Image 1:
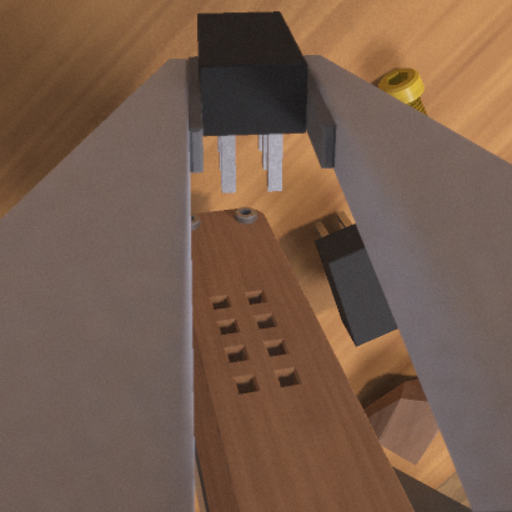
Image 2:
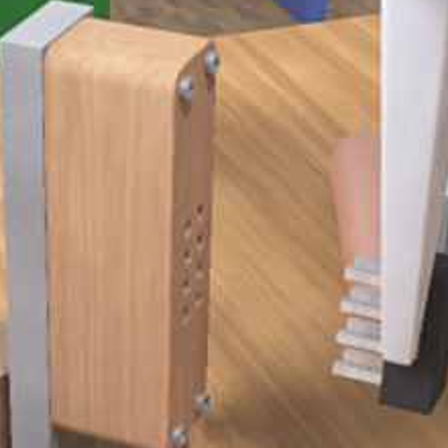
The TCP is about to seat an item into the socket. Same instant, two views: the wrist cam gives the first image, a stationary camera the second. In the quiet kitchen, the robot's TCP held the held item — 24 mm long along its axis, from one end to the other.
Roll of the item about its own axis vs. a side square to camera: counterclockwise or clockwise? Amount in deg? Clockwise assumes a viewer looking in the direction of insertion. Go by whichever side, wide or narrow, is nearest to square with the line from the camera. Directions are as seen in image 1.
Counterclockwise, 5 degrees
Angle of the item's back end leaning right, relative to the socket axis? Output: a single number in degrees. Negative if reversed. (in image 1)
0
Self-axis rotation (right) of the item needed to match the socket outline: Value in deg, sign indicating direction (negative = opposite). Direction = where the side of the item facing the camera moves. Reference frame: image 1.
9
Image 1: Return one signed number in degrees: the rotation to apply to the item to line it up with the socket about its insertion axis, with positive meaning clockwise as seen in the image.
-9
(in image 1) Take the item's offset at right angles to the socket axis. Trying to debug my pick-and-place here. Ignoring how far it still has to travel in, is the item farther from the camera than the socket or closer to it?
Farther
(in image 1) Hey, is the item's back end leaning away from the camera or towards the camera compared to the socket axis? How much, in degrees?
0 degrees
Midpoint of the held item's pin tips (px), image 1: x=245, y=157
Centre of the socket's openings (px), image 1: x=251, y=336
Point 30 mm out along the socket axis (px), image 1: x=251, y=206
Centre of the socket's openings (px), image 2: x=194, y=263
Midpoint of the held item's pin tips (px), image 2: x=345, y=313
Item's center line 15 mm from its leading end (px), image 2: x=407, y=327
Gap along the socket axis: 38.0 mm
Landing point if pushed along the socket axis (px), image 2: x=194, y=279
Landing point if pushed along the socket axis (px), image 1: x=245, y=321
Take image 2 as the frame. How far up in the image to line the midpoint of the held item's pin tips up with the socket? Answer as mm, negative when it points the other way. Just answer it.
3.9
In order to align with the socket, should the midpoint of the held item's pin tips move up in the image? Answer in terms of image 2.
Yes
